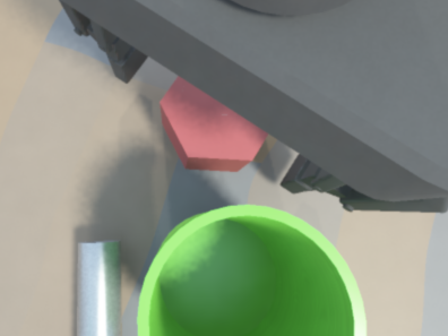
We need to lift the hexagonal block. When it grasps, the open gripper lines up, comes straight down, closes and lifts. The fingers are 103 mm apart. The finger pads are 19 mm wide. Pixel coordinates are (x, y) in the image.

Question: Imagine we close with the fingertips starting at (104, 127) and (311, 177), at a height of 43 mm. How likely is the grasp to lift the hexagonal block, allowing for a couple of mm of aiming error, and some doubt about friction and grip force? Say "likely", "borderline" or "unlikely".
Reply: borderline
